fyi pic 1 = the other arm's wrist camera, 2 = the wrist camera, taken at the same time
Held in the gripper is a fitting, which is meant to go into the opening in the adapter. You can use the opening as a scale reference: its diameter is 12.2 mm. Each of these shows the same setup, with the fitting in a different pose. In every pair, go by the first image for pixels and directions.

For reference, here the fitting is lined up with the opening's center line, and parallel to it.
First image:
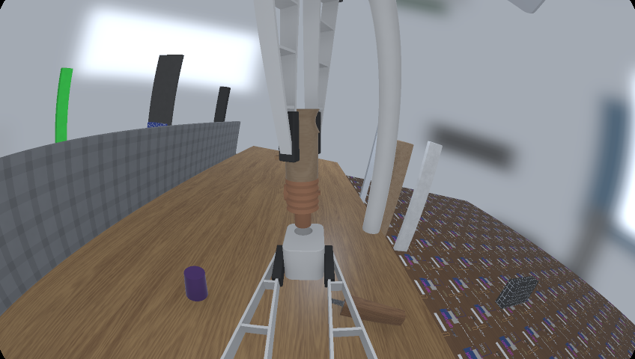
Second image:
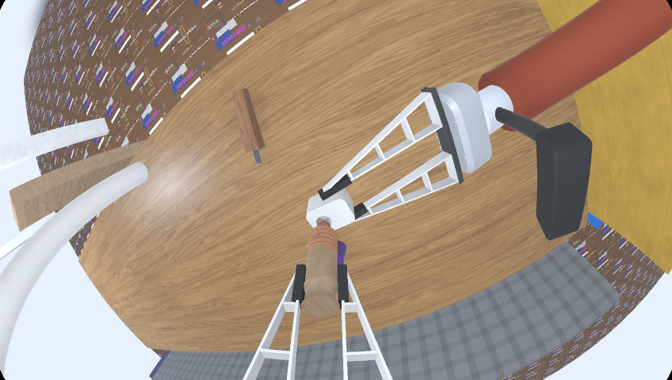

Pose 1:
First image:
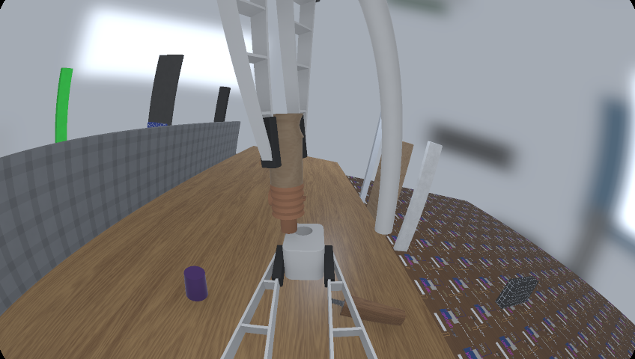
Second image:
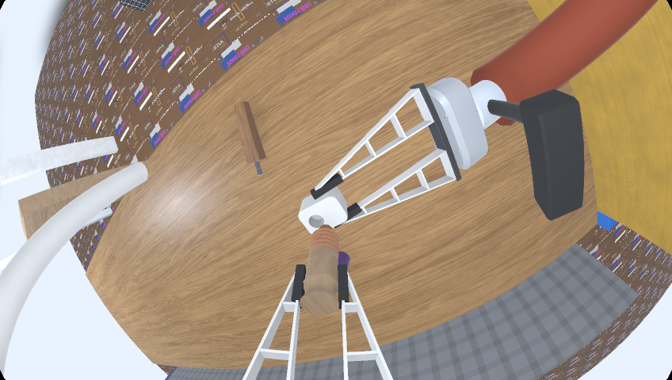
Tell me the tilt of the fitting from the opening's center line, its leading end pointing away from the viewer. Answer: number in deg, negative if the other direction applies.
0
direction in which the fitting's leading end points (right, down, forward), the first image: [0.00, 0.96, 0.29]
